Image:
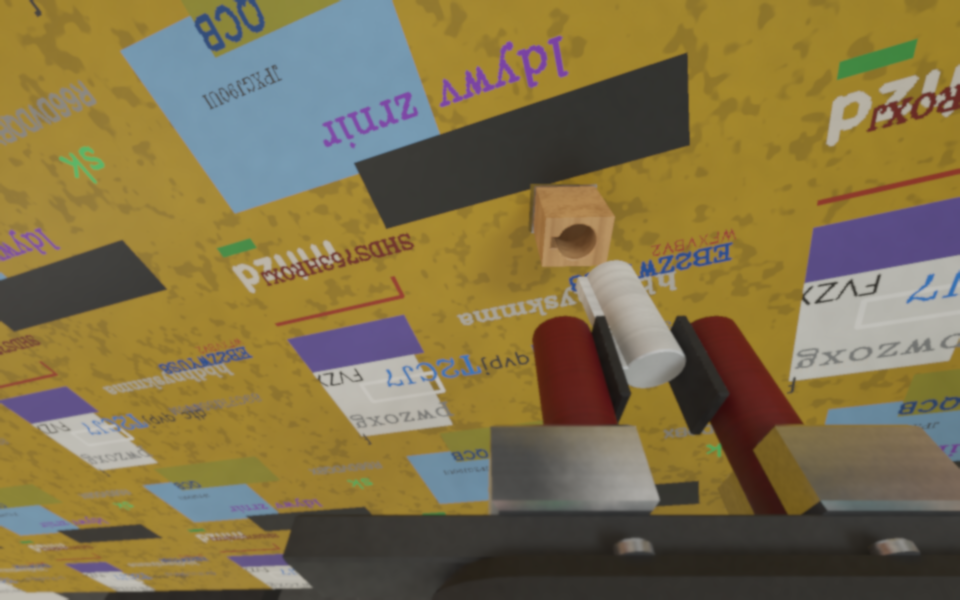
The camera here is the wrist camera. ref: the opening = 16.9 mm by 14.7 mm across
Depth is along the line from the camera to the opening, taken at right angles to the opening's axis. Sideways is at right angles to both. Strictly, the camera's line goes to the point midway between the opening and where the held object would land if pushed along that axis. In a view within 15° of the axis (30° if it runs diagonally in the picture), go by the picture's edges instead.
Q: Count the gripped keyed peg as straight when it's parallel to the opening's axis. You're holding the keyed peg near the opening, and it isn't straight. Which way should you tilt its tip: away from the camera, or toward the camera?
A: away

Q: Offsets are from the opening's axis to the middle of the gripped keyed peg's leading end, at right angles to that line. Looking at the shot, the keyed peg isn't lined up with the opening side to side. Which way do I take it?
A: Left

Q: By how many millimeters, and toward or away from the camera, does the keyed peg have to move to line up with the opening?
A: 8.4 mm away from the camera.

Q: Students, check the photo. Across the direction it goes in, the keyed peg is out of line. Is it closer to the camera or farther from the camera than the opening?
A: Closer

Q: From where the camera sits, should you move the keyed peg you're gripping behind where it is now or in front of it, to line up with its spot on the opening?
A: Behind
